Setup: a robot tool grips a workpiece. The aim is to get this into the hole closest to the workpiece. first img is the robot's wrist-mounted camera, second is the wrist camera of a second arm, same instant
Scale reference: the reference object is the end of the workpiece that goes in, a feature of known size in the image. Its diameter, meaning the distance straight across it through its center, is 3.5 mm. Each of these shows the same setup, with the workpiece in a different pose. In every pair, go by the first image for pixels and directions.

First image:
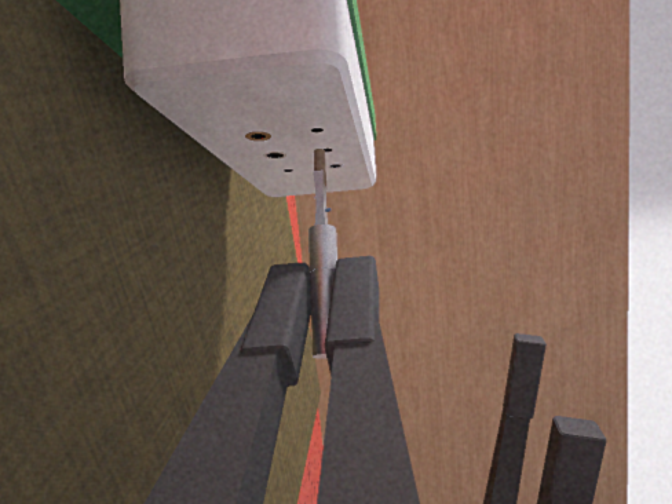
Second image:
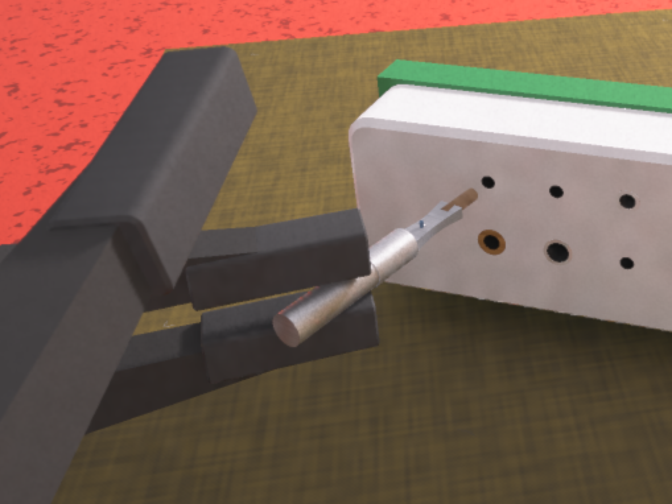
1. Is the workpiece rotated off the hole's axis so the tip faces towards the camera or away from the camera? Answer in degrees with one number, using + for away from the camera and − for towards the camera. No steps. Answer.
15.3
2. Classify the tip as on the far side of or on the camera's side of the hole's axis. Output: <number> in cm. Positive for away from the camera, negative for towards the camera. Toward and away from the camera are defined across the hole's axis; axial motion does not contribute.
-0.15
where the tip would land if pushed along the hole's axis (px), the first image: (317, 128)
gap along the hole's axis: 0.72 cm

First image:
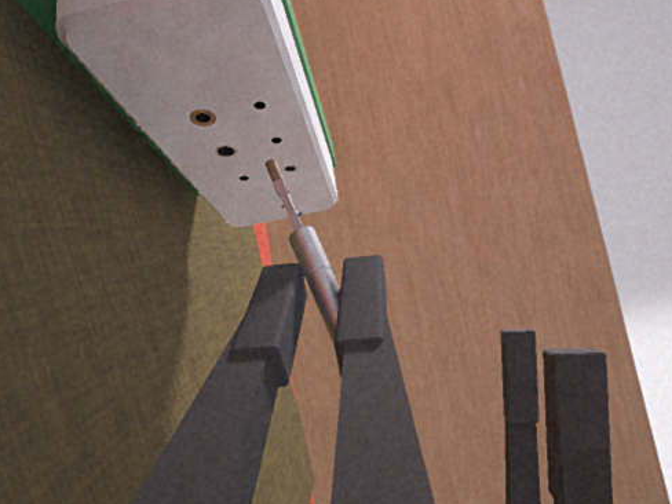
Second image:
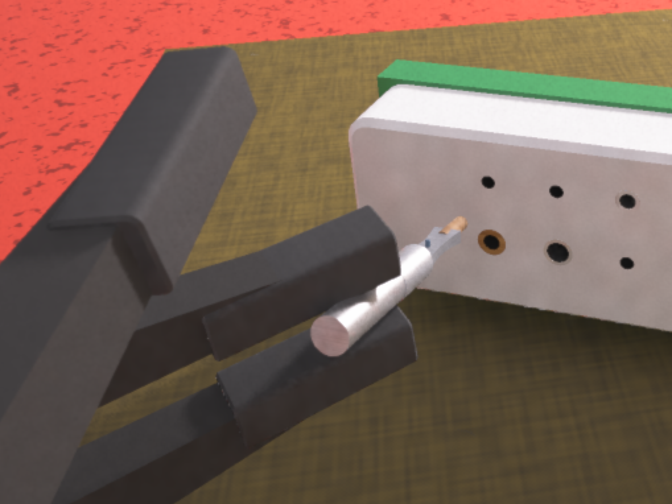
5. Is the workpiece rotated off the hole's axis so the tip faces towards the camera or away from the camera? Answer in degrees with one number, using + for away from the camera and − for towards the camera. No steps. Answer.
2.4
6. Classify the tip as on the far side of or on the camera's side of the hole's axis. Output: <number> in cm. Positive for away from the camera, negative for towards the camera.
0.07
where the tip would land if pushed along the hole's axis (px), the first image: (263, 107)
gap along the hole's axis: 2.07 cm
